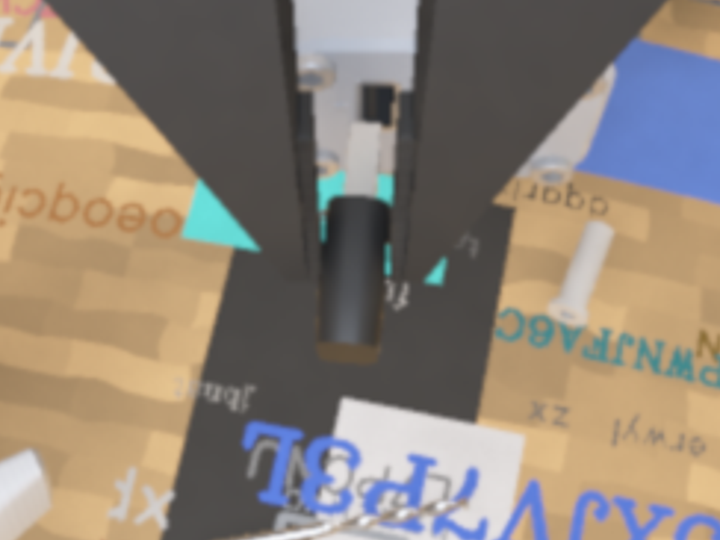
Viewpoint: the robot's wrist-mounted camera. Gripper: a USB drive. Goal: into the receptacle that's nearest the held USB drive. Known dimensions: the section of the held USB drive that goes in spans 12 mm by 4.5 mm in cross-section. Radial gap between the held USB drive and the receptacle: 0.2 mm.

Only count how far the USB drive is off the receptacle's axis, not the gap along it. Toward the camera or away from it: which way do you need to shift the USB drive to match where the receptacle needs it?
Toward
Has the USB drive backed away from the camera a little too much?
Yes
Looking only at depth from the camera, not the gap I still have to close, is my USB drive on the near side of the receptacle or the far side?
It's on the far side.
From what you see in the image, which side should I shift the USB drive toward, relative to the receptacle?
The right
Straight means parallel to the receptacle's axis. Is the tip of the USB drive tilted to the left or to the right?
The tip is tilted to the right.
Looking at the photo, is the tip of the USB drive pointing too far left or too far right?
It's pointing too far right.
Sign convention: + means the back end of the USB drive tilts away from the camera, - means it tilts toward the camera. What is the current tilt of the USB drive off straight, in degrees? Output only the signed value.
+10
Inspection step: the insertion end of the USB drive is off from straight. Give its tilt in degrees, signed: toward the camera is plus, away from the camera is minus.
10°
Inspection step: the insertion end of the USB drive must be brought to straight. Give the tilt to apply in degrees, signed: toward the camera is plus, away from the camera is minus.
-10°
